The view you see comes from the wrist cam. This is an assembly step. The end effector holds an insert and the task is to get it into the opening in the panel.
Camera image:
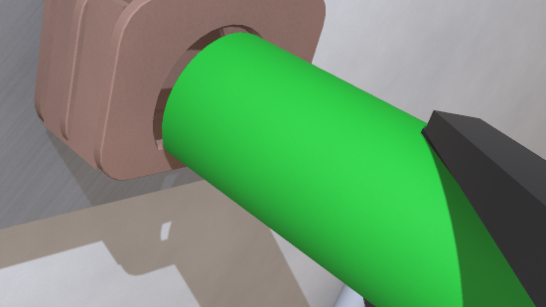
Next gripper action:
It's lined up and straight, so slide it straight in.
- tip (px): [217, 102]
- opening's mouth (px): [214, 100]
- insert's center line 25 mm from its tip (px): [281, 142]
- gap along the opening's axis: 1.4 mm
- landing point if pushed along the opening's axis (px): [214, 100]
